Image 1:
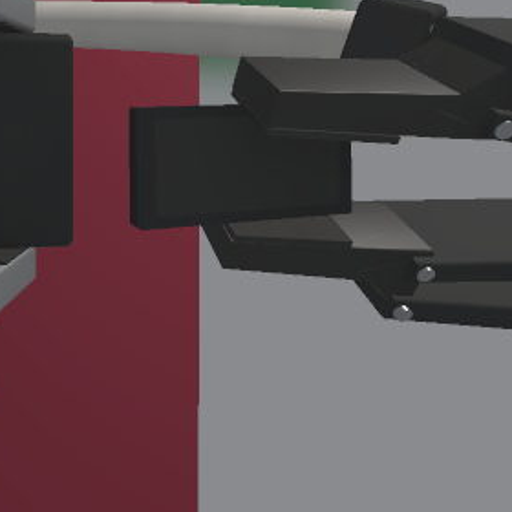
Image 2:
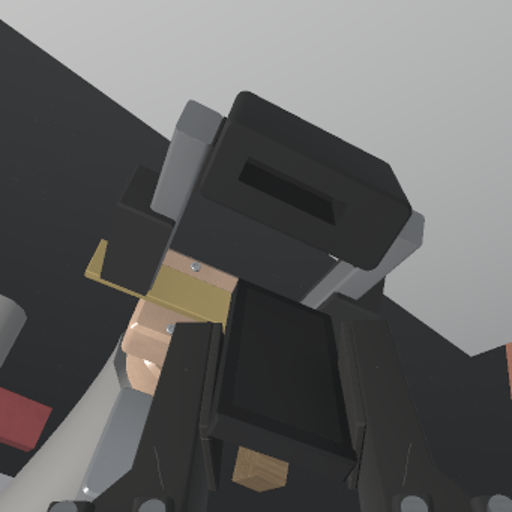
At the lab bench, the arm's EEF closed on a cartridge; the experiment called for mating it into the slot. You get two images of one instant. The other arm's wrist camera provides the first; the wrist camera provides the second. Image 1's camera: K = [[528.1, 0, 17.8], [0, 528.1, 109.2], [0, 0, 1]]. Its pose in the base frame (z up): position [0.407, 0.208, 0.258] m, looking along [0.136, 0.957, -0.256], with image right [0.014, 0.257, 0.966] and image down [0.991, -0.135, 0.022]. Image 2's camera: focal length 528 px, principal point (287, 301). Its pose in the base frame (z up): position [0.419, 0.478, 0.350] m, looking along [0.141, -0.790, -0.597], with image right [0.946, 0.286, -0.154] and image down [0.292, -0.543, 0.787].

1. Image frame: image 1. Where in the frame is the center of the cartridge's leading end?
(132, 167)
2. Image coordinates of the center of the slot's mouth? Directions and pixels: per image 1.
(63, 122)
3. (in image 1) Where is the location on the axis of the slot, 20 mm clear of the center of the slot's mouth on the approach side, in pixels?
(124, 122)
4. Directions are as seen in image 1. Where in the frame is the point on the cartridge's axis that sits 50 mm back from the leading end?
(297, 159)
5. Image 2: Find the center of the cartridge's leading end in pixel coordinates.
(281, 303)
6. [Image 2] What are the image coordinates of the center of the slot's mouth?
(293, 192)
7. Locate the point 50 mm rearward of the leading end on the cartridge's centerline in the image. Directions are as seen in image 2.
(282, 402)
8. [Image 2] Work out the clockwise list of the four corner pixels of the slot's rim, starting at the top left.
(248, 156), (348, 204), (335, 226), (237, 180)
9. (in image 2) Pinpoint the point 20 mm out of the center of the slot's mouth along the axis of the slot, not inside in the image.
(294, 219)
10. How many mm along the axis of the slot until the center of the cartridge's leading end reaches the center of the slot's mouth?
11.7 mm
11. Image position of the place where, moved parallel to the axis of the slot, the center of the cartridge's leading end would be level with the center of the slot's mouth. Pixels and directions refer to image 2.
(282, 285)
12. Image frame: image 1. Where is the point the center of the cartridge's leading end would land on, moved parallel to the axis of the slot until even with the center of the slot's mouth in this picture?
(89, 168)
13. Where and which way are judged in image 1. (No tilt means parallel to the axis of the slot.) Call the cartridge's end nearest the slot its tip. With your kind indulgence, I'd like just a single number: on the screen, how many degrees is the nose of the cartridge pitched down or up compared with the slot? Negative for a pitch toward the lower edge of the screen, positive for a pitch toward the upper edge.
-2°
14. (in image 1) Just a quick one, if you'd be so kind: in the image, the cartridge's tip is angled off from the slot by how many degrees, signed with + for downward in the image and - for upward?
+2°
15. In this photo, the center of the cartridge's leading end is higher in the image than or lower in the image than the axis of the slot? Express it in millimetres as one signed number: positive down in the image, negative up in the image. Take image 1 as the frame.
13.1
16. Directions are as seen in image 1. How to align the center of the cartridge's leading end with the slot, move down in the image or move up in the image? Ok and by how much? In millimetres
up, 13.1 mm
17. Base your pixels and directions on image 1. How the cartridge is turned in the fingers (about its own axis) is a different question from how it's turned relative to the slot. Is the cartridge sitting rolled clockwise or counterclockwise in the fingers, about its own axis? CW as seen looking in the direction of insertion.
clockwise
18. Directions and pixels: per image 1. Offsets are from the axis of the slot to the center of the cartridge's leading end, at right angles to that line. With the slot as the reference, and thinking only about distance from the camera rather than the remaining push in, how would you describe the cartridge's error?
Closer to the camera than the target
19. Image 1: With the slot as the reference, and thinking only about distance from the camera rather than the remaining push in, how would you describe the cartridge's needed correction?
Further from the camera
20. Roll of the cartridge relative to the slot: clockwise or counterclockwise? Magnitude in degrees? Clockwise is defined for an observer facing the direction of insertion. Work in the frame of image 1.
counterclockwise, 1°
